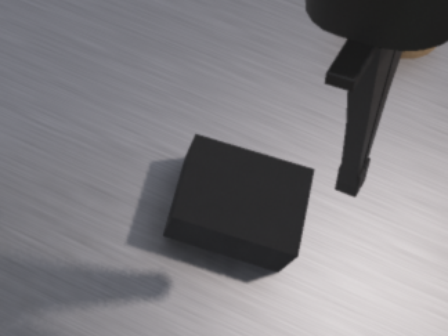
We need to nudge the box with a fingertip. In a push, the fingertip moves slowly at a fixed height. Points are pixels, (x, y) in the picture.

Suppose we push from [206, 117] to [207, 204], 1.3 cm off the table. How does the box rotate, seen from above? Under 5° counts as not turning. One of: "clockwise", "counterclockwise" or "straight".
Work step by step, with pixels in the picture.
In the picture, it goes mostly down.
The center of mass is at [237, 203]. Projected to the push's height, it's at [234, 206].
The push's line passes left of the center of mass.
Pushing down, left of the center of mass, turns it counterclockwise.
Answer: counterclockwise
